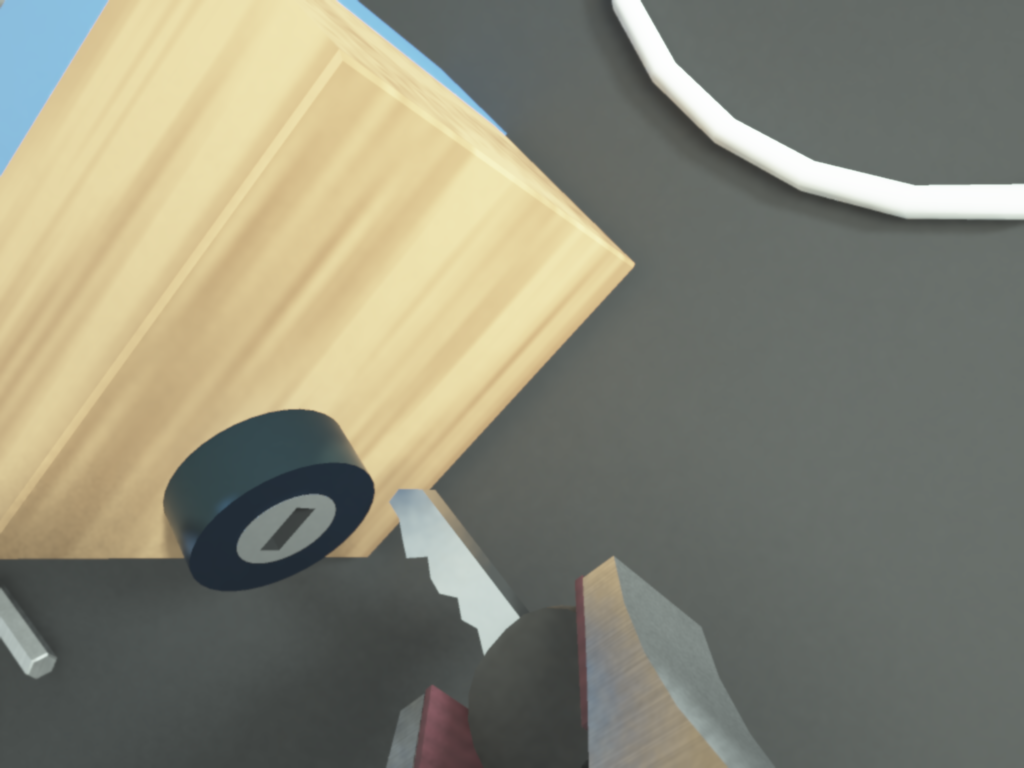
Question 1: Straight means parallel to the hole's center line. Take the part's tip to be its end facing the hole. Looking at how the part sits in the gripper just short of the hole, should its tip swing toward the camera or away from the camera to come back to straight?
Its tip should swing 2° toward the camera.
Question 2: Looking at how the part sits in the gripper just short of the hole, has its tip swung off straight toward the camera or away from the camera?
Its tip has swung 2° away from the camera.
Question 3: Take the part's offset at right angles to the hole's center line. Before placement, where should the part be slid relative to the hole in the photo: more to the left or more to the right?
It should be slid more to the left.
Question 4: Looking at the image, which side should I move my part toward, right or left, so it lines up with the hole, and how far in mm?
Left, 15.2 mm
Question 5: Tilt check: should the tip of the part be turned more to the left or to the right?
right
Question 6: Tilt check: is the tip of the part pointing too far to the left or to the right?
left
